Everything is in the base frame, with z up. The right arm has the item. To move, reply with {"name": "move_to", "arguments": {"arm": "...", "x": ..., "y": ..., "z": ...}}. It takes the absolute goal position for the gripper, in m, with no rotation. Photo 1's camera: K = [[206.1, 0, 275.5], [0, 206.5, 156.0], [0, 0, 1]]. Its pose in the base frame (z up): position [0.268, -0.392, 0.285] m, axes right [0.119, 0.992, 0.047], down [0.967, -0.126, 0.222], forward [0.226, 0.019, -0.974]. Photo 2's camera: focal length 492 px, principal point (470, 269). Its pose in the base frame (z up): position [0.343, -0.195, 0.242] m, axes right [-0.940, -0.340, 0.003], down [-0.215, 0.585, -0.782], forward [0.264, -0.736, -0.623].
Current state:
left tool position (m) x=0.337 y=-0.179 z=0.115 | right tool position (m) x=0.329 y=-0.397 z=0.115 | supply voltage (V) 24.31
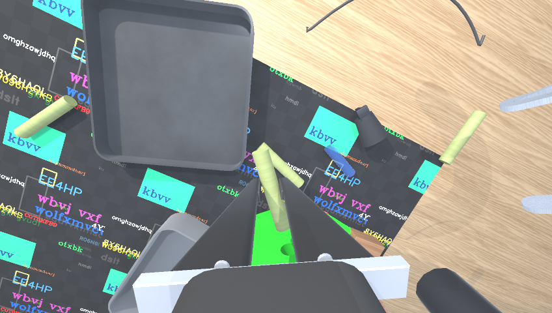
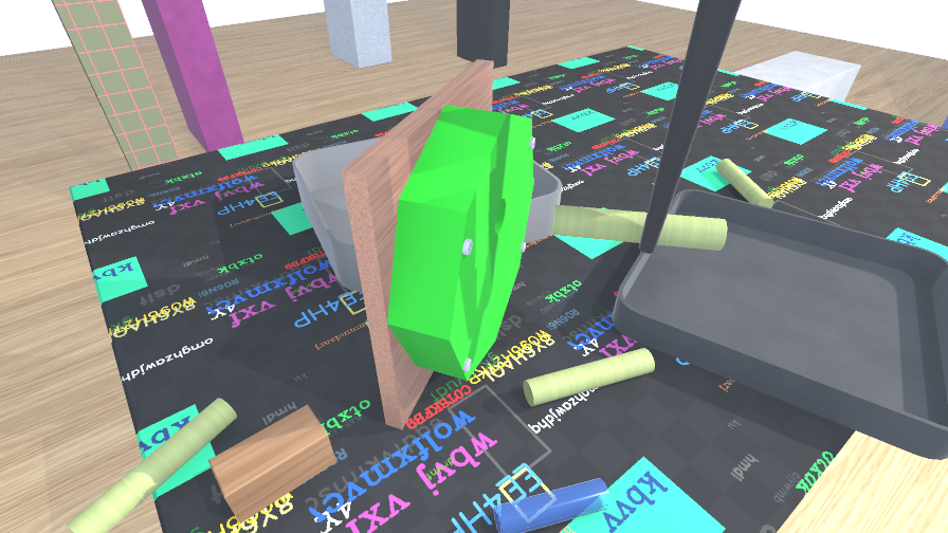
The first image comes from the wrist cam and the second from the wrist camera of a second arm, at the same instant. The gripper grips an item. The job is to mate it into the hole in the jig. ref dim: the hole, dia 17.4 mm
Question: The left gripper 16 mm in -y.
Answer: {"name": "move_to", "arguments": {"arm": "left", "x": 0.337, "y": -0.195, "z": 0.115}}
